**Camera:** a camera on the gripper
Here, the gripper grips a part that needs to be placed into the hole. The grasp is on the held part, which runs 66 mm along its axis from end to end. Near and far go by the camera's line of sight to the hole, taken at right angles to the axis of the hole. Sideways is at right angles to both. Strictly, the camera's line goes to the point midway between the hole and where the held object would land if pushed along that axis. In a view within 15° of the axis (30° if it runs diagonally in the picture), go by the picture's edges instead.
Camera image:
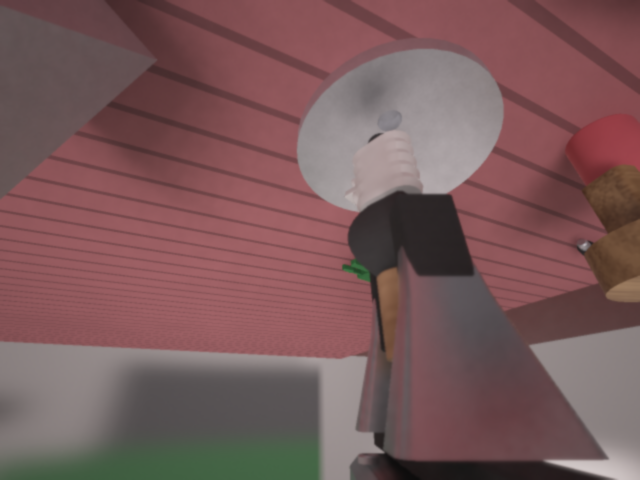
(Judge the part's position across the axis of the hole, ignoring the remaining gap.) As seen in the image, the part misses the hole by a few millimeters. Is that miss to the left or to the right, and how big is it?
To the left, 4.7 mm

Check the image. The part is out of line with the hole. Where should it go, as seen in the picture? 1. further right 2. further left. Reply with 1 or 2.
1
